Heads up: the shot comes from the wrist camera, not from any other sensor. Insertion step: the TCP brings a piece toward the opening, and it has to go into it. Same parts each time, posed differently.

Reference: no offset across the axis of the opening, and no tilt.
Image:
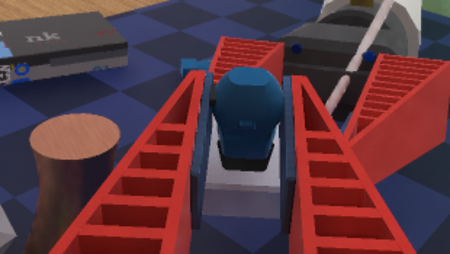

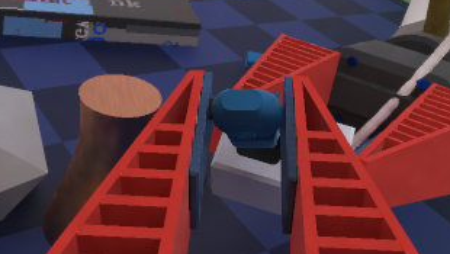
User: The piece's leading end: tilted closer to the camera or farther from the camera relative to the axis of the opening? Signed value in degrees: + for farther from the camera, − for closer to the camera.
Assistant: 15.5
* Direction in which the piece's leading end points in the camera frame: [0.09, 0.38, 0.92]

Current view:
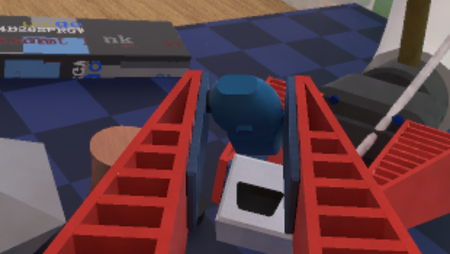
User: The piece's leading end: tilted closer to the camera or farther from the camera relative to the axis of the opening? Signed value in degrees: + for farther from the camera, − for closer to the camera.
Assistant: 6.1
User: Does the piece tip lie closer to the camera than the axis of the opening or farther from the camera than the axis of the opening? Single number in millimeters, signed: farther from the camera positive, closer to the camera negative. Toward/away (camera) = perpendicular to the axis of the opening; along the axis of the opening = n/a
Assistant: -0.8
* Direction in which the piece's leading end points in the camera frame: [0.15, 0.53, 0.84]

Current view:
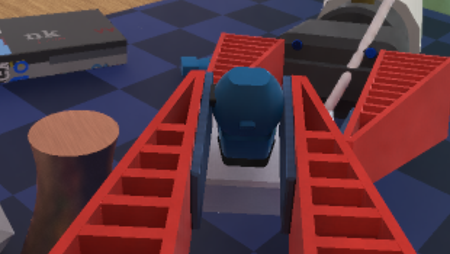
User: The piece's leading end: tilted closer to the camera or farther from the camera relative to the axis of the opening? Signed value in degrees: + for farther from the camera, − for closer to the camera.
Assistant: 0.0
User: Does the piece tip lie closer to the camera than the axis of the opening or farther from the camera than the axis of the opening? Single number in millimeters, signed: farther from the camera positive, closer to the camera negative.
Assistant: 0.0
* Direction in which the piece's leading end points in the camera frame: [-0.03, 0.61, 0.80]

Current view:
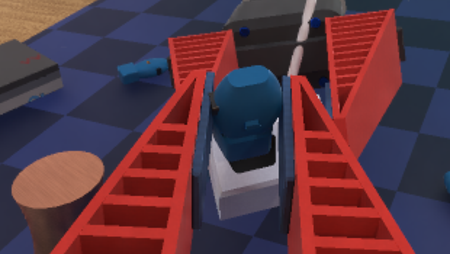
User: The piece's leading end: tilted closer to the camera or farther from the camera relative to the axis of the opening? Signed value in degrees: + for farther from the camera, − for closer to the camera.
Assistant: -2.5
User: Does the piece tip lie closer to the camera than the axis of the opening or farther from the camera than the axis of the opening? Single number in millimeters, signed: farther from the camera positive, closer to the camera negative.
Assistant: -1.4
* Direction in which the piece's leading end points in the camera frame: [-0.03, 0.61, 0.80]
